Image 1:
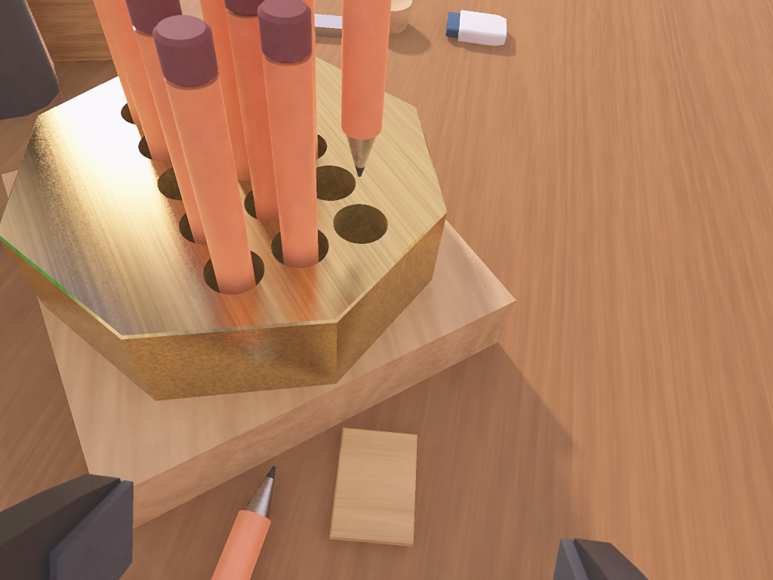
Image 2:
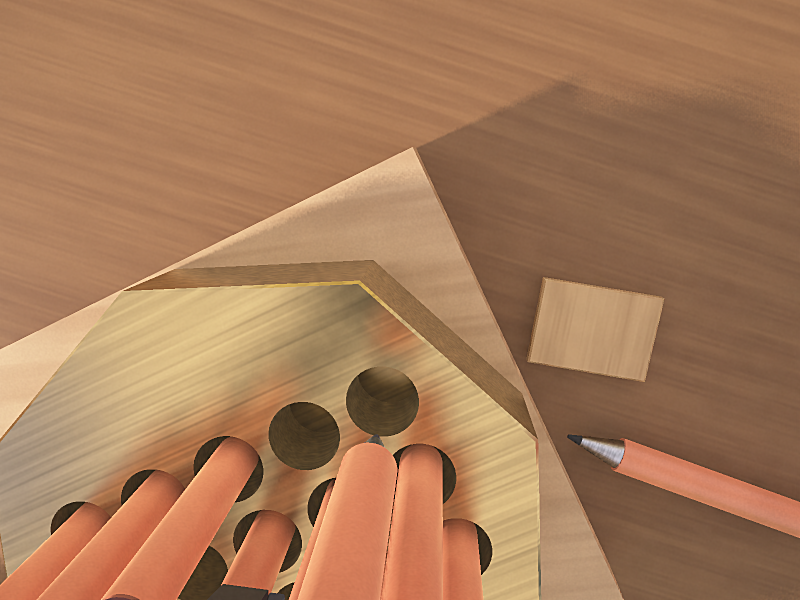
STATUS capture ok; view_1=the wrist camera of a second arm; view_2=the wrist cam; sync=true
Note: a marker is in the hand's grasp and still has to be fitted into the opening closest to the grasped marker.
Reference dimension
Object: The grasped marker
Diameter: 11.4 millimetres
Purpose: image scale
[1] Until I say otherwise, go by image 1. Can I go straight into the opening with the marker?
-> Yes. It's lined up and straight, so slide it straight in.
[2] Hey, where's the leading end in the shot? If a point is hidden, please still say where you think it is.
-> [359, 175]
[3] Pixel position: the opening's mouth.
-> [360, 223]
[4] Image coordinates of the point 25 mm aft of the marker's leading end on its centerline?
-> [362, 104]
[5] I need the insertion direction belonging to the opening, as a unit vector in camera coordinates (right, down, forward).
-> [-0.08, 0.60, 0.79]
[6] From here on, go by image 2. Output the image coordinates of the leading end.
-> [376, 436]
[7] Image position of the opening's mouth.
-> [382, 401]
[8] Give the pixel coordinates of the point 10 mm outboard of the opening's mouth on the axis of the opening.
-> [379, 415]
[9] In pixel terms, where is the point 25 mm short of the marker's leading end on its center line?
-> [365, 484]
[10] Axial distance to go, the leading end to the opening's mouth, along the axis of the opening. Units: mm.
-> 21 mm
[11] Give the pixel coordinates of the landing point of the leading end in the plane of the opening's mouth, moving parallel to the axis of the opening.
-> [383, 406]
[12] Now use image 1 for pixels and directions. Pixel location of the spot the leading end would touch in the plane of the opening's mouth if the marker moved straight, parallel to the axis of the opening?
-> [357, 224]
